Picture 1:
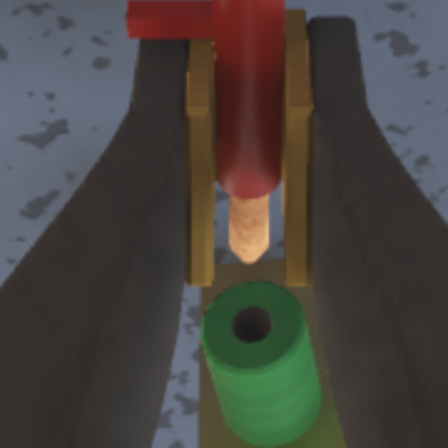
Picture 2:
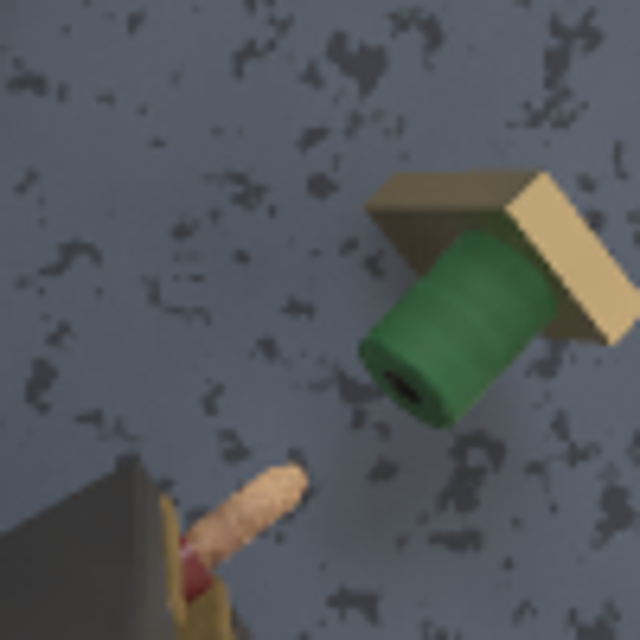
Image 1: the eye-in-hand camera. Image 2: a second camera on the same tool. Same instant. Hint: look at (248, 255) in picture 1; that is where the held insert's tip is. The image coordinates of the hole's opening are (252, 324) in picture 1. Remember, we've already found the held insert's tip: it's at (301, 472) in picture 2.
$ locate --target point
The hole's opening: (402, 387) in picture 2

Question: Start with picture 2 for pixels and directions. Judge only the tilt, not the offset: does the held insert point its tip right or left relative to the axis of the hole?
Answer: Right
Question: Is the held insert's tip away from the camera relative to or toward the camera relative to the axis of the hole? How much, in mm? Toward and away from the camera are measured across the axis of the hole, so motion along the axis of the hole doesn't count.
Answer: 1 mm toward
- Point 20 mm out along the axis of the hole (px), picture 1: (218, 197)
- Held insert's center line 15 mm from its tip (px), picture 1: (248, 142)
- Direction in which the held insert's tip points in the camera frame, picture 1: [0.00, 0.81, 0.59]
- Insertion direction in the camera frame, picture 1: [0.15, 0.76, 0.63]
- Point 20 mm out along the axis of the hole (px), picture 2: (235, 565)
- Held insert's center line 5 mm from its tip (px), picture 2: (251, 510)
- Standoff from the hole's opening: 11 mm
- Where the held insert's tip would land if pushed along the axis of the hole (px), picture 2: (392, 375)
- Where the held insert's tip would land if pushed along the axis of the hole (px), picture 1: (266, 323)
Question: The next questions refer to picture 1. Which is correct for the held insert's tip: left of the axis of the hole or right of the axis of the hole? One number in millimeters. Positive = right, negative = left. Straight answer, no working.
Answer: 1
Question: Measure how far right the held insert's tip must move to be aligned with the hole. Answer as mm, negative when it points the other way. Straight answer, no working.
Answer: -1
